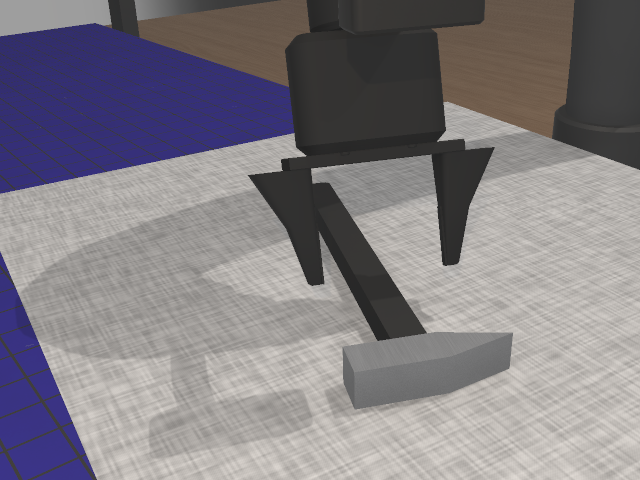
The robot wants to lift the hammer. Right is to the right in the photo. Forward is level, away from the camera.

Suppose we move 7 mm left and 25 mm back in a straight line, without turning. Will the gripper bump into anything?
No
